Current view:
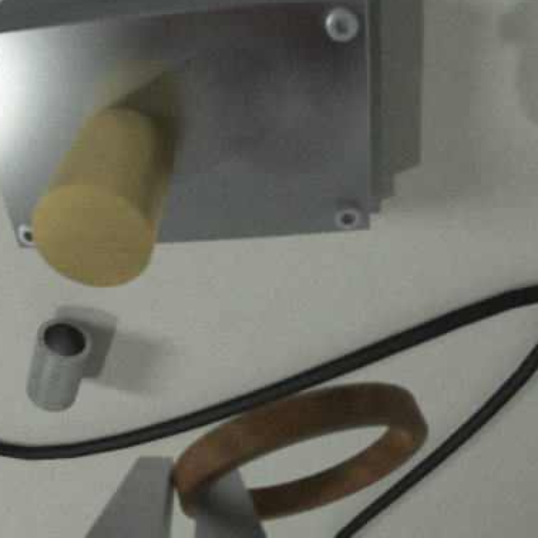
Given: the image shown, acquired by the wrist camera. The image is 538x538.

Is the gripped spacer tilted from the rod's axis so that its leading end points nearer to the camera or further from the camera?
Nearer
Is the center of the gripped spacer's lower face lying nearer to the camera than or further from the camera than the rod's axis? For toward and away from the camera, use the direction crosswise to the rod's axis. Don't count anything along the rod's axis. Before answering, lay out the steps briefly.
Leading end at (297,447), rod at (90,239)
Gap along the axis ≈ 33.6 mm
Pushed straight on, it lands at (290,303)
Its miss has a component of 33.2 px further from the camera
Scale that way ≈ 4.04 px/mm
Offset = 33.2 / 4.04 = 8.2 mm
Answer: Further
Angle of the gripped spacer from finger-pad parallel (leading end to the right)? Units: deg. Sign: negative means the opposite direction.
-16
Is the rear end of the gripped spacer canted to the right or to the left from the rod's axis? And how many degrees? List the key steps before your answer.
Leading end at (297,447)
10 mm back along its center line: (317,504)
If it were straight, that would be at (299,501)
The difference has a component of 20.6 px to the right
At about 6.75 px/mm, that's 20.6 / 6.75 = 3.1 mm
Its rear end leans asin(3.1 / 10) = 18° that way, so its leading end points to the left
Answer: Right, 18°
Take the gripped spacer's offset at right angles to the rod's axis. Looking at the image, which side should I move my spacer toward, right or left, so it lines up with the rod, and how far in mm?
Left, 39.0 mm
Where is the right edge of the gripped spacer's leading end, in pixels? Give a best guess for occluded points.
(406,421)
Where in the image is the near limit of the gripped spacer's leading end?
(335,384)
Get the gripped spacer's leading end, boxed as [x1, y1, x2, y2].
[172, 381, 414, 495]
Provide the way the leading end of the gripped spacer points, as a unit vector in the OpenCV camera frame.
[-0.29, -0.60, 0.75]
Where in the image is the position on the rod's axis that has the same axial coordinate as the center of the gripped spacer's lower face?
(40,376)
